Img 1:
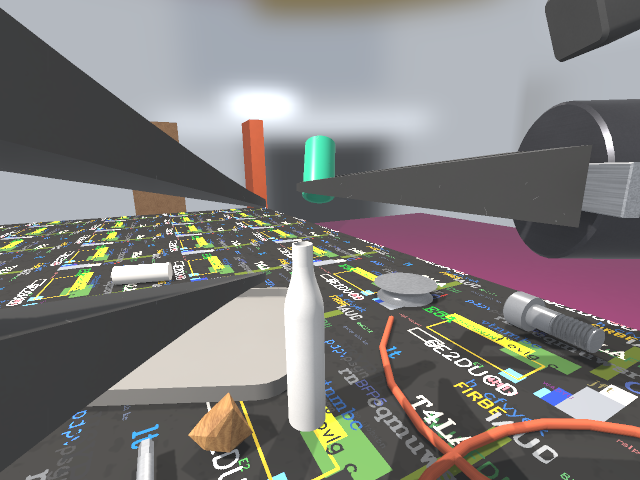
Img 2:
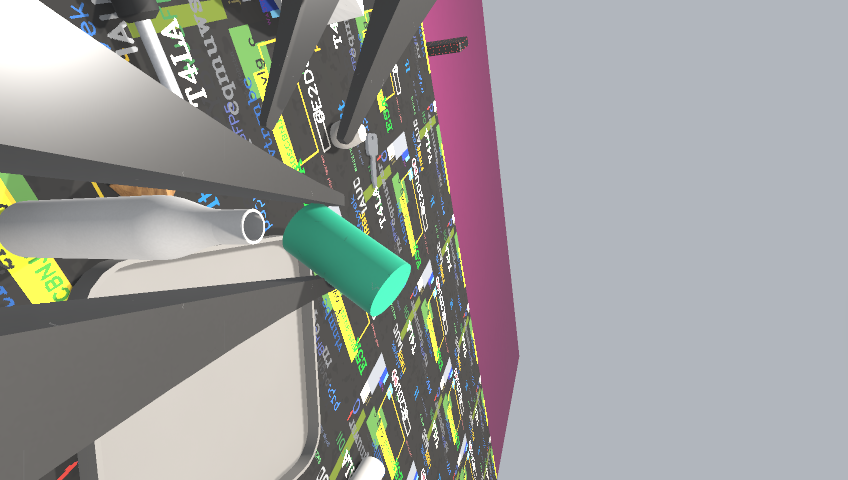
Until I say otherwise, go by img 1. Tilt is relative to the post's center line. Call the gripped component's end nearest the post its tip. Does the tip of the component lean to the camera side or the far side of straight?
It leans to the camera side, by 32°.

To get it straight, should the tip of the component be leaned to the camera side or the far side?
Lean it 32° to the far side.

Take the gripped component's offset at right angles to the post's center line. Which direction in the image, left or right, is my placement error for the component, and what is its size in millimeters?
Right, 9 mm

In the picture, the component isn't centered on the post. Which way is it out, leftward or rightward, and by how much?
Rightward, 9 mm

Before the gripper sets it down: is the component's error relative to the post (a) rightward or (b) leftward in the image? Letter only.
a

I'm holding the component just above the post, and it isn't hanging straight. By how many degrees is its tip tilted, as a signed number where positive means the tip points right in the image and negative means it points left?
-4°

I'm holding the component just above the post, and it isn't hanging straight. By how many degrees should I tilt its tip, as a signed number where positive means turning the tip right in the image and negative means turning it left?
4°

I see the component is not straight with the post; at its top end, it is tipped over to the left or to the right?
It is tipped to the right.
